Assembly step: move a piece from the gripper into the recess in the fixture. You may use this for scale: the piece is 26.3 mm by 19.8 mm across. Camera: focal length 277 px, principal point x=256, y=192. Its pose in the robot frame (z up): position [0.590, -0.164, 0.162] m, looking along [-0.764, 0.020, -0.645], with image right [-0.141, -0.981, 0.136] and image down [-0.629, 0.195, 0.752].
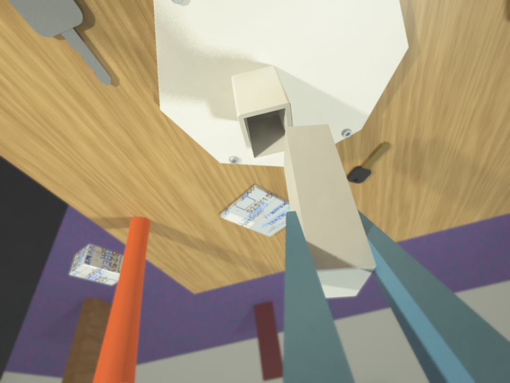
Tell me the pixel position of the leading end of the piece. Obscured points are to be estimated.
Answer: x=304, y=146

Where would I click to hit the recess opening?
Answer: x=268, y=135

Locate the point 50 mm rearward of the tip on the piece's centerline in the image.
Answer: x=324, y=234

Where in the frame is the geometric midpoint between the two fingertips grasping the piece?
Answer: x=319, y=213

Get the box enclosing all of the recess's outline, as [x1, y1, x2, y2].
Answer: [243, 108, 290, 158]

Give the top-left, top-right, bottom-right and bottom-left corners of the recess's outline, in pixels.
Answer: x=243, y=118, x=285, y=108, x=290, y=149, x=254, y=158

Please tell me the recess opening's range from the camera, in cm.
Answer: 15.0 cm

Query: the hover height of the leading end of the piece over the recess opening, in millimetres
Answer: 14.0 mm

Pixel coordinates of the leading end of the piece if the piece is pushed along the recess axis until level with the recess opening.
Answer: x=297, y=129

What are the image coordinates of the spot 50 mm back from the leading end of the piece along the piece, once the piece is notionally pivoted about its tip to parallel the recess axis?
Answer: x=336, y=230

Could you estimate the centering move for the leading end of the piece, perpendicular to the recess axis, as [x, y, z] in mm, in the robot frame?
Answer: [0.2, 15.7, 0.0]

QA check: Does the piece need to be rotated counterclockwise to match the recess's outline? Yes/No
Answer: Yes

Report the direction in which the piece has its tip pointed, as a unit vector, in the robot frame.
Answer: [0.02, -0.09, -1.00]

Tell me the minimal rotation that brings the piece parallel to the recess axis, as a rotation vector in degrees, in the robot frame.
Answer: [5, 1, 0]

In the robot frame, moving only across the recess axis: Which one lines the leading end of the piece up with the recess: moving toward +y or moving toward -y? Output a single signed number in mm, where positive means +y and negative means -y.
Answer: +15.7

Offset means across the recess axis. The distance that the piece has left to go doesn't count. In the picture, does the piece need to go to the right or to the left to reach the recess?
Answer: It needs to go to the left.

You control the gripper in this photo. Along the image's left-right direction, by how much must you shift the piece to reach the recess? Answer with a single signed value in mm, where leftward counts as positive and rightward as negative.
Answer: +15.4 mm
